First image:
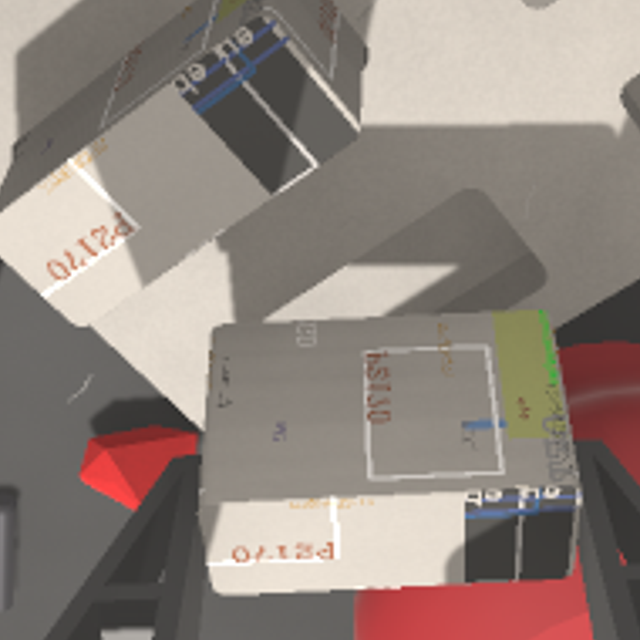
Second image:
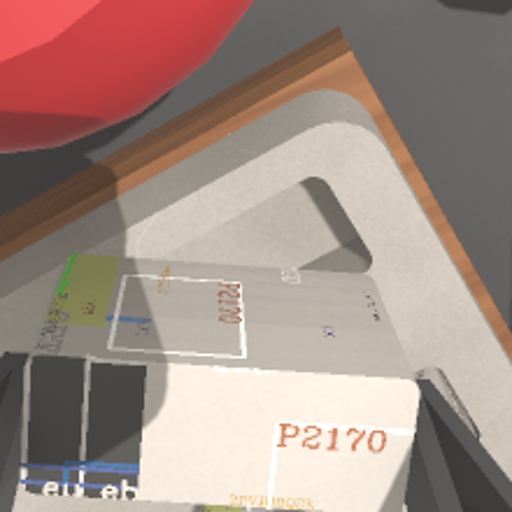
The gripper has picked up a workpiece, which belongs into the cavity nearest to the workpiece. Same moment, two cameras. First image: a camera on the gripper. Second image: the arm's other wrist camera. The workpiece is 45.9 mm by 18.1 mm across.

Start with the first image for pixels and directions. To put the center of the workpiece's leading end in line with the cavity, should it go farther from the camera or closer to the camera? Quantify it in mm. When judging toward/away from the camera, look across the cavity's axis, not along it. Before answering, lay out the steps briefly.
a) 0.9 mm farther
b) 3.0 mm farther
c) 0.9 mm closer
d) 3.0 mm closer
The first image: leading end at (383, 364), cavity at (379, 318)
The second image: leading end at (216, 320), cavity at (218, 289)
Let g be the gap along the axis, d the offset away from the first image's camera, and s the offset to the right in the first image
s ≈ 0.7 mm
In the first image it looks 6.4 mm out along the axis: 0.55 g + 0.83 d = 6.4
In the second image it looks 4.6 mm out along the axis: 0.53 g - 0.83 d - 0.16 s = 4.6
Solving: g = 10.3 mm, d = 0.9 mm
So: c
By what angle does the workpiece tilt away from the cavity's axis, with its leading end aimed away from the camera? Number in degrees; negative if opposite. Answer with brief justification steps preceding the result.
If it were straight, the workpiece would be seen about 36° from end-on
It's seen about 44° from end-on
Its back end leans 44 - 36 = 8° farther from the camera, so its leading end points closer to the camera
So: -8
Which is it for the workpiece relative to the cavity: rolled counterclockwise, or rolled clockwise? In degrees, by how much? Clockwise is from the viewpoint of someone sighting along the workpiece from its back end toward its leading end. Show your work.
Across its leading end, its midline runs from (217, 372) to (549, 357)
Matched to the cavity, that would run from (257, 436) to (522, 285)
So it's rolled about 35° clockwise
So: 35 degrees clockwise
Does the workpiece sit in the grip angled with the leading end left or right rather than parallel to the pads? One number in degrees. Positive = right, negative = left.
0
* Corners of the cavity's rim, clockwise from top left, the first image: (209, 355), (475, 180), (555, 280), (295, 438)
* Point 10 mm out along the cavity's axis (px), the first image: (378, 358)
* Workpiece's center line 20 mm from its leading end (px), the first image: (388, 472)
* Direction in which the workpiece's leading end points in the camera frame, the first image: [-0.04, -0.73, 0.68]
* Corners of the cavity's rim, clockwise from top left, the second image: (58, 312), (320, 170), (378, 265), (125, 397)
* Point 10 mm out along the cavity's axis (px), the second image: (220, 325)
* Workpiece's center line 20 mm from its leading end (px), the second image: (217, 388)
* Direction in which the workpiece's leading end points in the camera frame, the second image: [-0.02, -0.23, 0.97]
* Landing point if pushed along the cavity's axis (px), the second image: (214, 283)
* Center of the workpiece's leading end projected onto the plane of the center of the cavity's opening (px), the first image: (383, 323)
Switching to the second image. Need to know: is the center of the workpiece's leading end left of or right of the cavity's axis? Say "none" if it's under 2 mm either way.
none
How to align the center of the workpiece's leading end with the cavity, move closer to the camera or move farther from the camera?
Farther
